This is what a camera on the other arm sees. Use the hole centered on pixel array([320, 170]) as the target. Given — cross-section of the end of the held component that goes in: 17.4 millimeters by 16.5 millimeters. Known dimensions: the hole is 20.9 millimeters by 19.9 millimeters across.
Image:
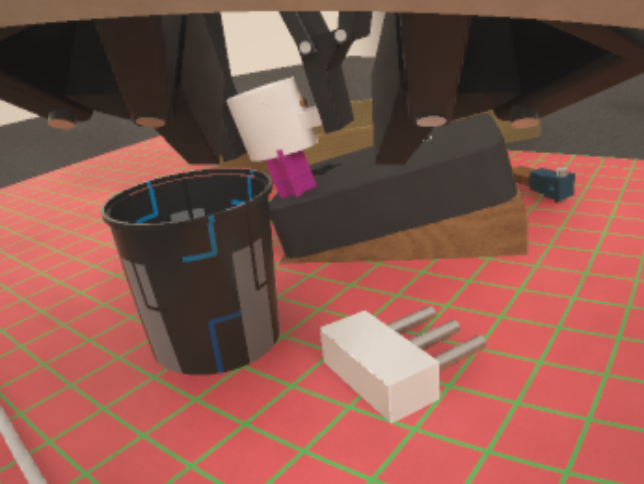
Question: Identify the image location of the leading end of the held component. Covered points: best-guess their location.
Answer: (299, 190)
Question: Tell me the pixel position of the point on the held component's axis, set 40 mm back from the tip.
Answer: (266, 107)
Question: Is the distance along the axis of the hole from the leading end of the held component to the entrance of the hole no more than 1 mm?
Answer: Yes
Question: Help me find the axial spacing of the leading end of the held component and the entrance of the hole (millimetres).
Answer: 0.7 mm
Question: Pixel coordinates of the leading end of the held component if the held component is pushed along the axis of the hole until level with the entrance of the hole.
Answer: (299, 191)
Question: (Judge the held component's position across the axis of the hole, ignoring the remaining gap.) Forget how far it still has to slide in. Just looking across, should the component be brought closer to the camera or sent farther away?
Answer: farther away
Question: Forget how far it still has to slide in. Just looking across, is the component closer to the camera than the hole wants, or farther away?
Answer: closer
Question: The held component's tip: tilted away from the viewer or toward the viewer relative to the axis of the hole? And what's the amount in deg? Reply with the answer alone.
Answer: Away, 4°
